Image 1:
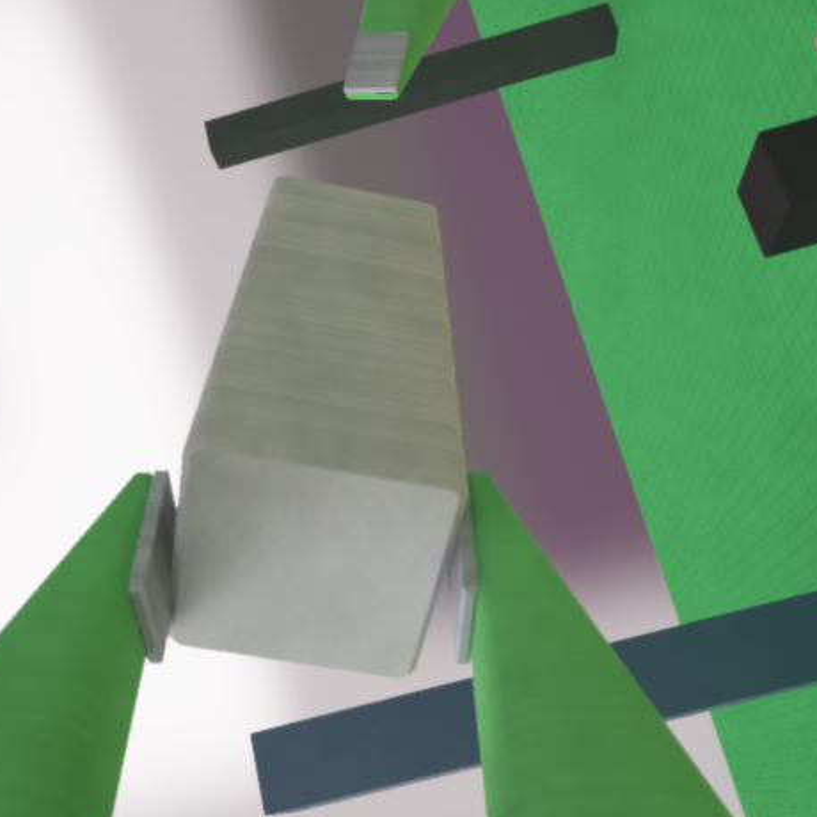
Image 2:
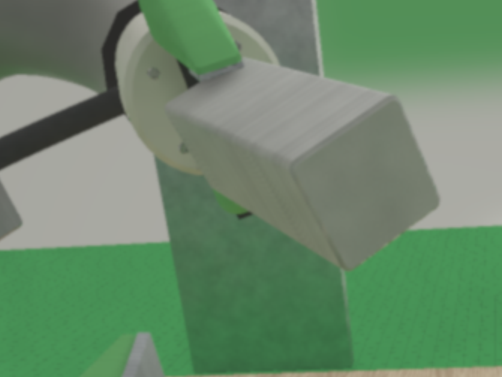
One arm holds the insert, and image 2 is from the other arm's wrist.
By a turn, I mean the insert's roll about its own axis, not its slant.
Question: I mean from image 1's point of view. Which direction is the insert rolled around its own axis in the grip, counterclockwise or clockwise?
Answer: clockwise

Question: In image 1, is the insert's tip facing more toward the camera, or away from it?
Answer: away

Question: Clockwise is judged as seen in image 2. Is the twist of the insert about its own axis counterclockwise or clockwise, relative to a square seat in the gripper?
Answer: counterclockwise
